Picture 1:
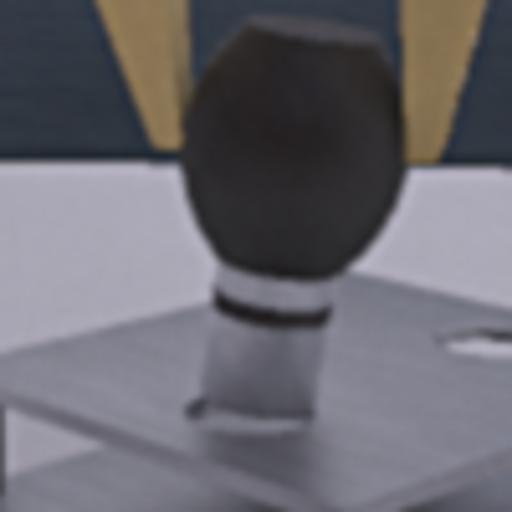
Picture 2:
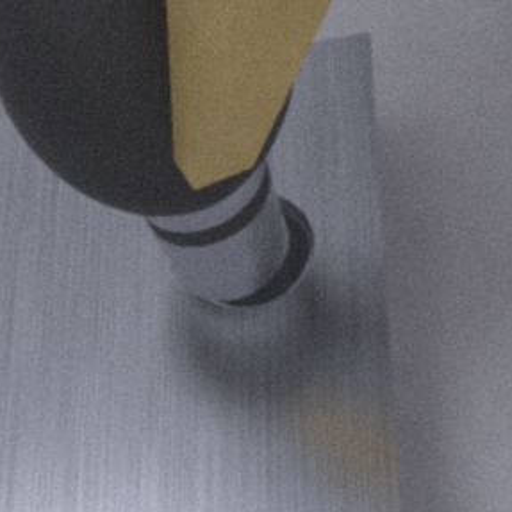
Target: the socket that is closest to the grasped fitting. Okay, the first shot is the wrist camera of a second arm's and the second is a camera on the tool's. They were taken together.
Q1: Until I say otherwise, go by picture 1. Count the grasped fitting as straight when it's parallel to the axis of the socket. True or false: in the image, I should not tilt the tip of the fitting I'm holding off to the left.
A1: True

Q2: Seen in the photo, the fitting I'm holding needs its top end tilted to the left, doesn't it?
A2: Yes

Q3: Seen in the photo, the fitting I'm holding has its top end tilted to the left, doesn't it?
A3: No

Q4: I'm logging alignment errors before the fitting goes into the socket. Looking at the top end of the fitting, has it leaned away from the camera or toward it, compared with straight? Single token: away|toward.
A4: toward

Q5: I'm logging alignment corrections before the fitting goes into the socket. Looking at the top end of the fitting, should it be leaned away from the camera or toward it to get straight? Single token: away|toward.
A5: away

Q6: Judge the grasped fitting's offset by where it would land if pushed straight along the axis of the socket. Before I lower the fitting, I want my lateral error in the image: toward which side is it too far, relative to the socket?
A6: The right.

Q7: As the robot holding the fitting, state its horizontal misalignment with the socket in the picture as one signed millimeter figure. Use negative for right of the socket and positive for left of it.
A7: -1.1 mm

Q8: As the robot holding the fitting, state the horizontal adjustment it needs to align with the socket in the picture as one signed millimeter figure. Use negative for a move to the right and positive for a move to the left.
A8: +1.1 mm

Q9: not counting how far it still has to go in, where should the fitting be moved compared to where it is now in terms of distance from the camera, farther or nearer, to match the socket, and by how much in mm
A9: nearer, 2.4 mm

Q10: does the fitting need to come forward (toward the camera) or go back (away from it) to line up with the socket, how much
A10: forward, 2.4 mm

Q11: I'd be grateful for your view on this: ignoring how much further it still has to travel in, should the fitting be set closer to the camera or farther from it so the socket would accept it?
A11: closer
